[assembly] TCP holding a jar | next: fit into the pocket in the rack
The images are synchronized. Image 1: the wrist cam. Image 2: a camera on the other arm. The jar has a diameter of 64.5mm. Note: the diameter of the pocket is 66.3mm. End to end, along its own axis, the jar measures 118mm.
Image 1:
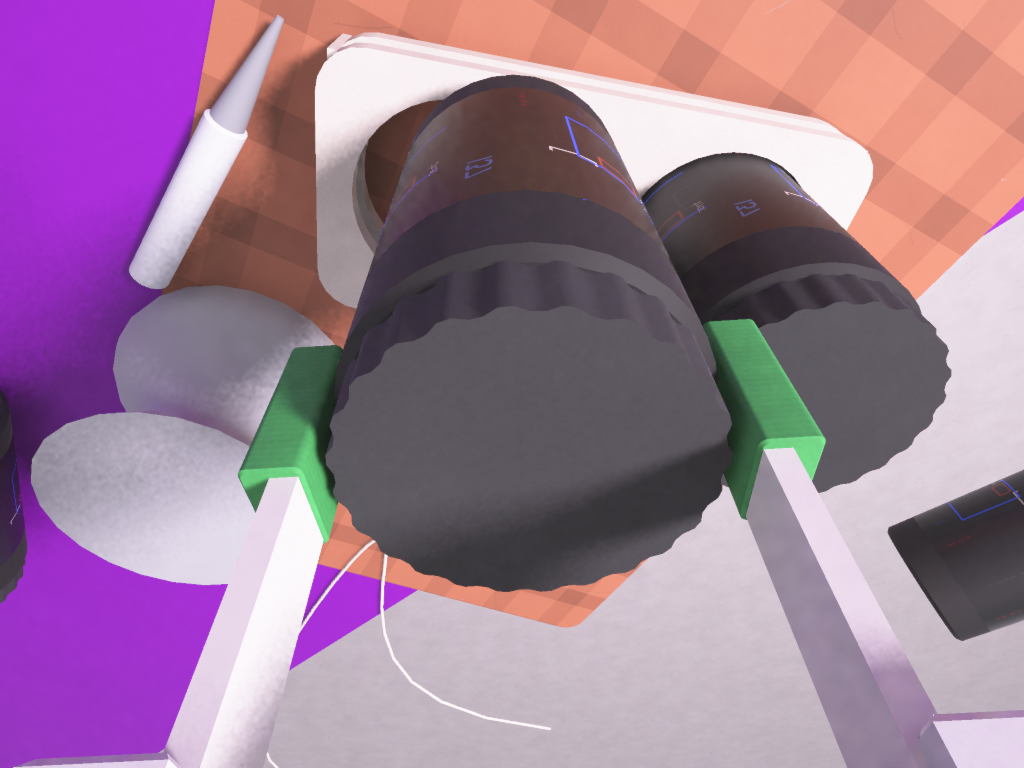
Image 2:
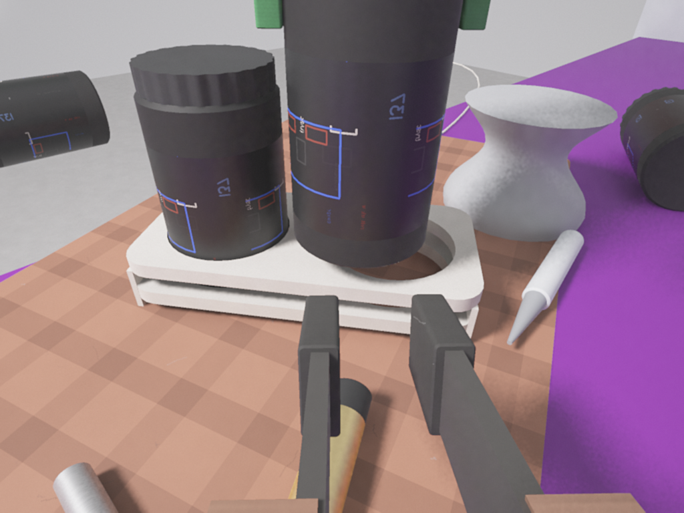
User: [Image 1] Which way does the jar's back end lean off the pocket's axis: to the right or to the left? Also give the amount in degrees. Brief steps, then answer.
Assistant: Leading end at (512, 189)
50 mm back along its center line: (517, 268)
If it were straight, that would be at (517, 268)
The difference has a component of 0.0 px to the left
At about 4.18 px/mm, that's 0.0 / 4.18 = 0.0 mm
Its back end leans asin(0.0 / 50) = 0° that way
Answer: 0°

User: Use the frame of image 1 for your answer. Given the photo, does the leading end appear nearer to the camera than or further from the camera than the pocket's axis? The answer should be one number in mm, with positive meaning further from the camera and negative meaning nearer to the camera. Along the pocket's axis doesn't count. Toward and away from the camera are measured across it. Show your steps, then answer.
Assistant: Image 1: leading end at (512, 189), pocket at (454, 206)
Image 2: leading end at (359, 231), pocket at (392, 241)
Let g be the gap along the axis, d the offset away from image 1's camera, and s the offset to the right in image 1
s ≈ 18.1 mm
In image 1 it looks -7.7 mm out along the axis: 0.39 g + 0.92 d - 0.1 s = -7.7
In image 2 it looks 3.3 mm out along the axis: 0.83 g + 0.55 d - 0.06 s = 3.3
Solving: g = 13.2 mm, d = -12.0 mm
Answer: -12.0

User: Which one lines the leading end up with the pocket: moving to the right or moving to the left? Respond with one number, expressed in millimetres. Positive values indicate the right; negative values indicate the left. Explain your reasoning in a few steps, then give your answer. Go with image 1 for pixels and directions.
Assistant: Leading end at (512, 189), pocket at (454, 206)
Gap along the axis ≈ 13.2 mm
Pushed straight in, it lands at (511, 174)
Its miss has a component of 56.0 px to the right
Scale that way ≈ 3.09 px/mm
Offset = 56.0 / 3.09 = 18.1 mm
Answer: -18.1
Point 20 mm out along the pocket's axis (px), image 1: (450, 232)
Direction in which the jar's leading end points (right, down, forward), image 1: [-0.02, -0.62, 0.78]
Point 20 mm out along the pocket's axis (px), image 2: (395, 208)
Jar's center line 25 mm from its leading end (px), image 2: (361, 185)
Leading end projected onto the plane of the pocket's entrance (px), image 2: (358, 253)

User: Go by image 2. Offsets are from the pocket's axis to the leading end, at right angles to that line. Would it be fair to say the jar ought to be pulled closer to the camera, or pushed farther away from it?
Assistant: pushed

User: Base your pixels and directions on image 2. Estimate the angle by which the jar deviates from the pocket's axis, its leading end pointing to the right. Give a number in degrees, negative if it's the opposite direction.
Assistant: 0
